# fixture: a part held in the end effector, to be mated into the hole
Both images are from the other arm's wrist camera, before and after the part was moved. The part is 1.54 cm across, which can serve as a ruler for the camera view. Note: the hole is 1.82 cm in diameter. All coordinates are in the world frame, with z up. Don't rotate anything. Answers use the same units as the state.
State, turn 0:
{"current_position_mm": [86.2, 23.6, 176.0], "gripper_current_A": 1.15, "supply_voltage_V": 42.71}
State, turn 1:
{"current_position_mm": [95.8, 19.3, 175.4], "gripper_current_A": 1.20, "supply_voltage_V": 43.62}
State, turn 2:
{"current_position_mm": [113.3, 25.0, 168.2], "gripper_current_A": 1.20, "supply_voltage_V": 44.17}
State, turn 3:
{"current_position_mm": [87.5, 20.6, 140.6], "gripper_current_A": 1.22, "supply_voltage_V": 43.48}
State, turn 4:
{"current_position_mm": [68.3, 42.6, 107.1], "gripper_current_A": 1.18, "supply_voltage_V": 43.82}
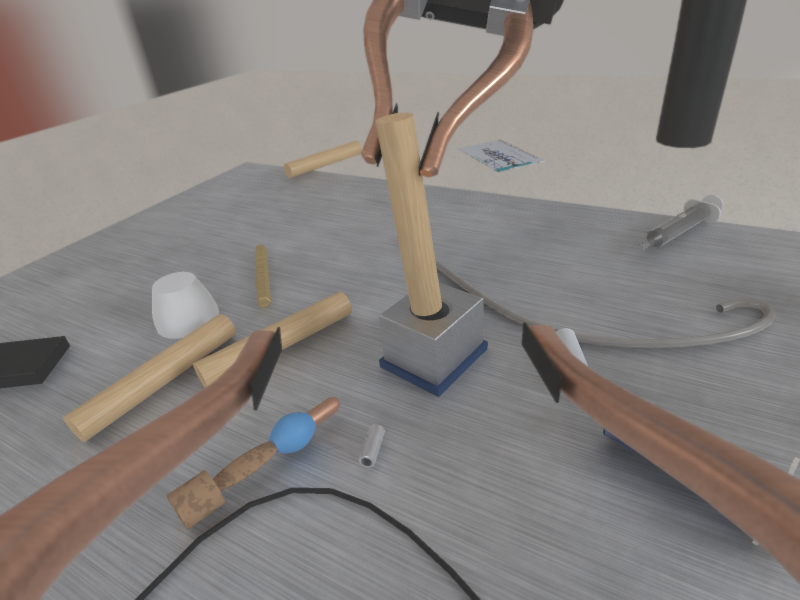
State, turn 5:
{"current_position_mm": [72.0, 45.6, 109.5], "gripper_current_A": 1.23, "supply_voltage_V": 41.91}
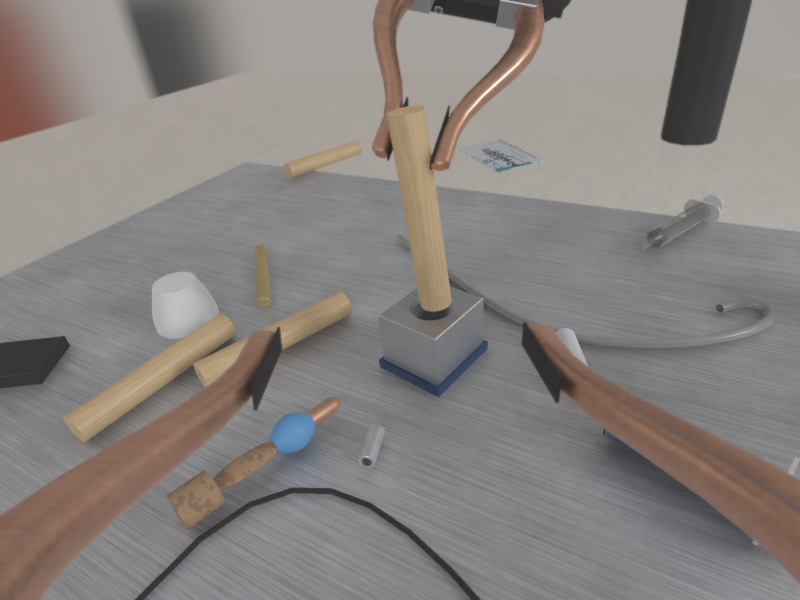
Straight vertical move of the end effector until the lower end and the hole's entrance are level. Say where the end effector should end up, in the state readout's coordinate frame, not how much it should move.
[72.0, 45.6, 106.3]

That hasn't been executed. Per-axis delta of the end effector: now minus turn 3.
[-15.5, 25.0, -31.1]

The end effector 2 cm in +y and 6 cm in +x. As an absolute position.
[132.0, 65.6, 109.5]
